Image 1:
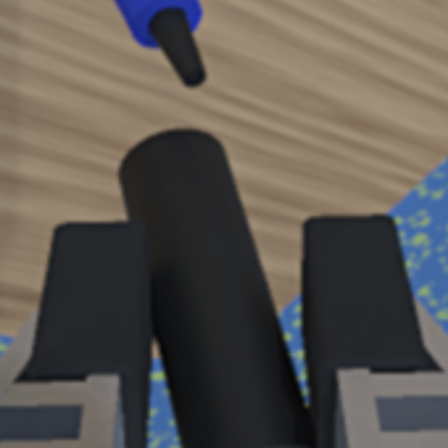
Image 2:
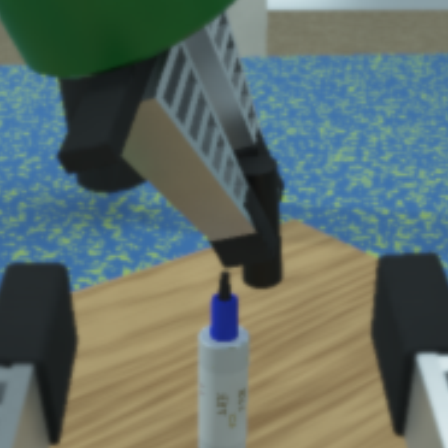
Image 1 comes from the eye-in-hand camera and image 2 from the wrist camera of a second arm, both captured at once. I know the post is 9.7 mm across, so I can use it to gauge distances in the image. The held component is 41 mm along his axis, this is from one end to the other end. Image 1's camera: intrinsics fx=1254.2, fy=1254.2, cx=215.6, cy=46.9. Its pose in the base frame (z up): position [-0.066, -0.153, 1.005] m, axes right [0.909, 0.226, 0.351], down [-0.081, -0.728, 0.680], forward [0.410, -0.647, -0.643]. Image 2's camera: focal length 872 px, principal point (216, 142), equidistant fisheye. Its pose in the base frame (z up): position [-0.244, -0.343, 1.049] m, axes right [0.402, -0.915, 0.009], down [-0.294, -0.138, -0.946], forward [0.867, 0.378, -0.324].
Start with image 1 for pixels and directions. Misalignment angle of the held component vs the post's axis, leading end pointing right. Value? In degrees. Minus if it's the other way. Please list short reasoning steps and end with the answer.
Leading end at (172, 165)
30 mm back along its center line: (232, 384)
If it were straight, that would be at (269, 384)
The difference has a component of 32.6 px left
At about 9.98 px/mm, that's 32.6 / 9.98 = 3.3 mm
Its rear end leans asin(3.3 / 30) = 6° that way, so its leading end points right
Answer: 6
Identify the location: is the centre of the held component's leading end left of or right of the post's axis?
Left
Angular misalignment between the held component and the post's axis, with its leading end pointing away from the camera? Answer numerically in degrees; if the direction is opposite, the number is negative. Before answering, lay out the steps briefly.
If it were straight, the held component would be seen about 54° from end-on
It's seen about 49° from end-on
Its rear end leans 54 - 49 = 5° toward the camera, so its leading end points away from the camera
Answer: 5
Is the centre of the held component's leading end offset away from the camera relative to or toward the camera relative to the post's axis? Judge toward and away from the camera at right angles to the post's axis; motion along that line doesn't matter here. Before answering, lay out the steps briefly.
Image 1: leading end at (172, 165), post at (195, 79)
Image 2: leading end at (262, 278), post at (225, 272)
Let g be the gap along the axis, d the offset away from image 1's camera, and s the offset to the right in image 1
s ≈ -6.5 mm
In image 1 it looks 7.9 mm out along the axis: 0.78 g + 0.63 d + 0.02 s = 7.9
In image 2 it looks 12.0 mm across the axis (right is positive): 0.99 d - 0.1 s = 12.0
Solving: g = 1.0 mm, d = 11.5 mm
Answer: Away
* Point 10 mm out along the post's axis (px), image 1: (227, 145)
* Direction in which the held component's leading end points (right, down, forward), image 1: [-0.23, -0.66, 0.72]
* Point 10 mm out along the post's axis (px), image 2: (225, 245)
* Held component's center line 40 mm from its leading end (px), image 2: (255, 167)
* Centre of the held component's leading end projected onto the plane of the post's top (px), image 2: (262, 280)
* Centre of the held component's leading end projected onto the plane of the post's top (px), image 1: (169, 159)
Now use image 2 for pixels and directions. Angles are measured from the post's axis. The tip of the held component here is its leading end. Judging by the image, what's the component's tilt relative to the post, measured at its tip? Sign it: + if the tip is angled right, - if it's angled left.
5°
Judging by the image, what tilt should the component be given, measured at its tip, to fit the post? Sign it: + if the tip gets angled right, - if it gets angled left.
-5°
